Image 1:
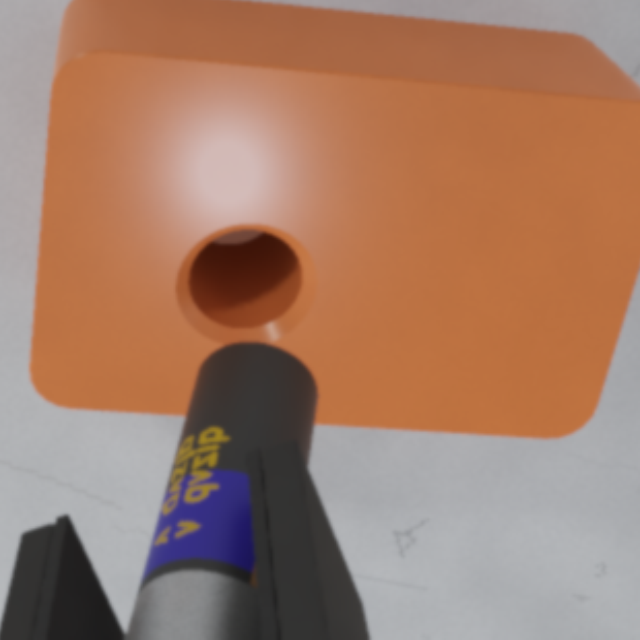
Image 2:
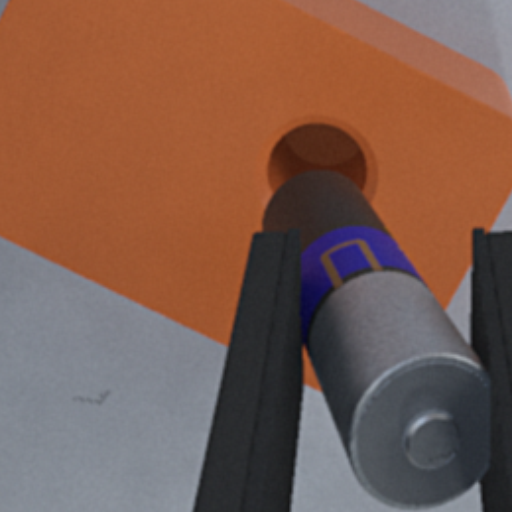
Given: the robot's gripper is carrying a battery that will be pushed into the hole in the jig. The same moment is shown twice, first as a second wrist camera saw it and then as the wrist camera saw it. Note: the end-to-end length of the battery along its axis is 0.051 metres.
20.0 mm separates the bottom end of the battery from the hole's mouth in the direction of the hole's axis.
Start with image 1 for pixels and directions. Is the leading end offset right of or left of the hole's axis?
Left

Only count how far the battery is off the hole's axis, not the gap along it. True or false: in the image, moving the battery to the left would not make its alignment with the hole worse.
False

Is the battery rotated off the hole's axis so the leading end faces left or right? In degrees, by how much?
15° right

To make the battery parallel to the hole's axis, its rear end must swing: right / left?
Right

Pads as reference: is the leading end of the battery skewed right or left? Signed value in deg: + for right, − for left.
15

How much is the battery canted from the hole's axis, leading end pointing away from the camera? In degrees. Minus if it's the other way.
-4

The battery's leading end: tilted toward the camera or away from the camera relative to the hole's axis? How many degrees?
4° toward

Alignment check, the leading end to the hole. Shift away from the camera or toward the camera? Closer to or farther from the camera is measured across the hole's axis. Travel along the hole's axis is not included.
Toward

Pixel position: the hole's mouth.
(246, 286)

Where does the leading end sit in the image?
(257, 387)

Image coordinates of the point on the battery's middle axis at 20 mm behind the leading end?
(229, 520)

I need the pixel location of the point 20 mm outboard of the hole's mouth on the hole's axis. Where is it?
(263, 376)

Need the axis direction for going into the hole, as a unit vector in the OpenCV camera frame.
[-0.06, -0.40, 0.91]

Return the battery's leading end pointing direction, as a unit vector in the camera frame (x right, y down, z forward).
[0.18, -0.50, 0.85]

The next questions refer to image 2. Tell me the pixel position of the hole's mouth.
(316, 175)

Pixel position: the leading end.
(315, 221)

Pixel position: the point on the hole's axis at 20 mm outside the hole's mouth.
(306, 230)

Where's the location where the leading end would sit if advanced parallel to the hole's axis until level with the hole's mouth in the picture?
(324, 167)

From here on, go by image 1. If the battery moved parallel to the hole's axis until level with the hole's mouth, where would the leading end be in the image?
(241, 296)

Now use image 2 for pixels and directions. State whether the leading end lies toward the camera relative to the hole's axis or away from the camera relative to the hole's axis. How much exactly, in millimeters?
1.3 mm toward

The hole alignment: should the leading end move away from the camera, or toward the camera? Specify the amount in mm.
1.3 mm away
